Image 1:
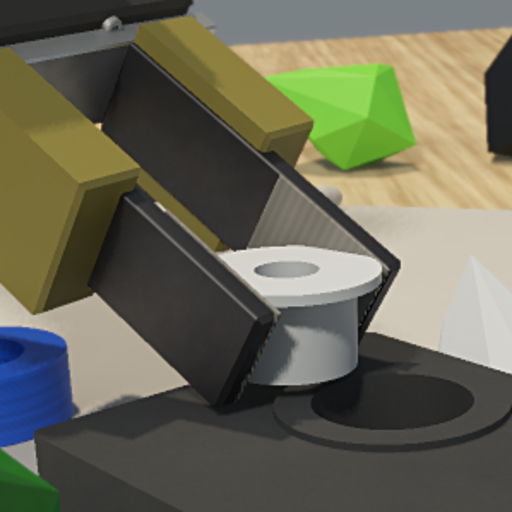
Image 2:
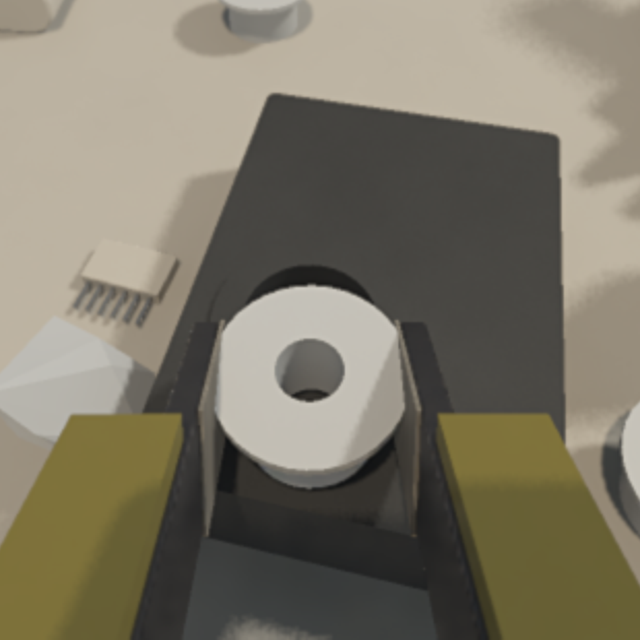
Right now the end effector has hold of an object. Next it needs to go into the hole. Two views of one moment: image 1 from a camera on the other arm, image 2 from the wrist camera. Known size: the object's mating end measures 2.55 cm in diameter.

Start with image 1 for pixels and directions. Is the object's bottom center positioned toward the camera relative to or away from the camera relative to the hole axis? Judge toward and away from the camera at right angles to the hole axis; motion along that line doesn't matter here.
away

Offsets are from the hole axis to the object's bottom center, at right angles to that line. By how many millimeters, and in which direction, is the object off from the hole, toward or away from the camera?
14 mm away from the camera

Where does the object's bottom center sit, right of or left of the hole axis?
left

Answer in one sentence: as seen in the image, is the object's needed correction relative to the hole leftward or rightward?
Its needed correction is rightward.

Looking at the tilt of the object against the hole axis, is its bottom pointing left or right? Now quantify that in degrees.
left, 1 deg
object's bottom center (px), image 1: (288, 362)
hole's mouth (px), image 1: (391, 400)
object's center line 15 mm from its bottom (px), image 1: (287, 284)
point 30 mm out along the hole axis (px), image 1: (388, 234)
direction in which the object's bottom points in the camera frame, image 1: [0.03, 0.93, 0.37]
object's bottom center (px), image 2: (311, 418)
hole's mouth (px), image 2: (309, 320)
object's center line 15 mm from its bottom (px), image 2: (309, 377)
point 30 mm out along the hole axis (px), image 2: (309, 231)
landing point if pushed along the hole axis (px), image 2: (311, 426)
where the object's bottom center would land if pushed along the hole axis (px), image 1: (289, 378)
